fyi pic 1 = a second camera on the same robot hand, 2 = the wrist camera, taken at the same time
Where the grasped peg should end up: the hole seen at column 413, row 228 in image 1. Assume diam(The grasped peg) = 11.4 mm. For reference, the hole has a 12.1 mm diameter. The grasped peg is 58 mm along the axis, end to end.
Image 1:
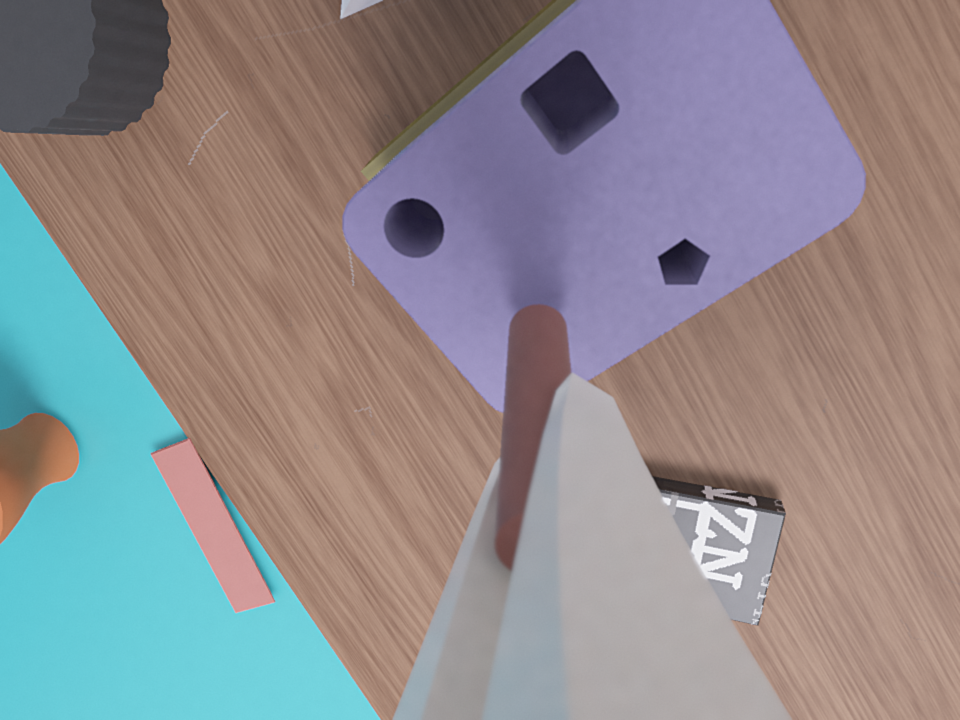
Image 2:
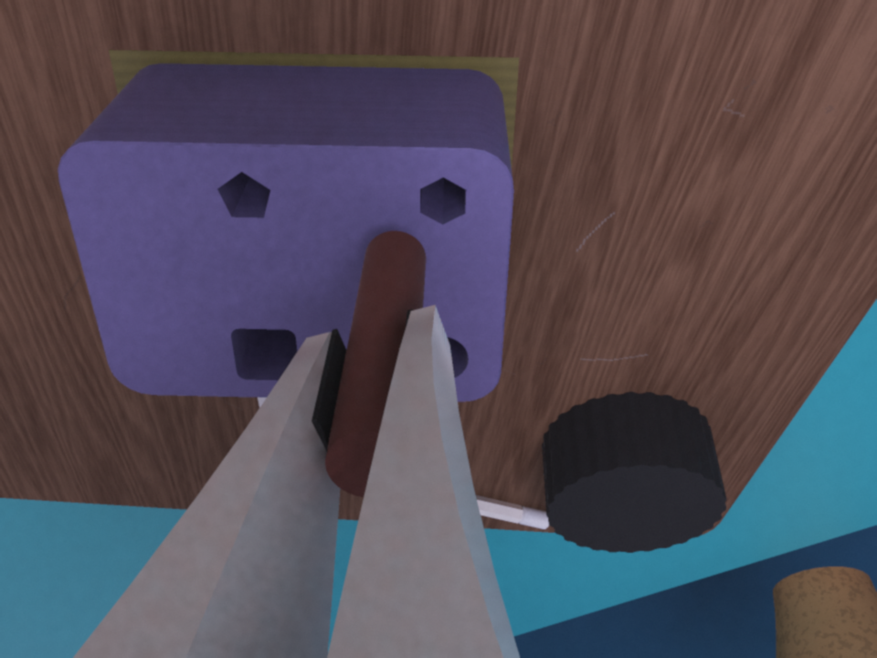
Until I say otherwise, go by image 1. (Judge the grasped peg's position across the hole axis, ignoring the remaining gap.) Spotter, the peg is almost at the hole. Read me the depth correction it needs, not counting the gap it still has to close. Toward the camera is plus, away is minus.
+10.0 mm

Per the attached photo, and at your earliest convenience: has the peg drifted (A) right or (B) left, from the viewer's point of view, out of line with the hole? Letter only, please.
A

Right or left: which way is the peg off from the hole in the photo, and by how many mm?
Right, 28.9 mm

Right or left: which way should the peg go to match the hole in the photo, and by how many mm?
Left, 28.9 mm

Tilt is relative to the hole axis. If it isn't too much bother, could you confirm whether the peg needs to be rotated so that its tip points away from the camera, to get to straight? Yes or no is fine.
Yes

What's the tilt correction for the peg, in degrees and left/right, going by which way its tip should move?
2° right

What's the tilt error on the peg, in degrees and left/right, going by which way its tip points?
2° left

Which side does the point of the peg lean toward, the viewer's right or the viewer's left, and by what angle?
The viewer's left, 2°
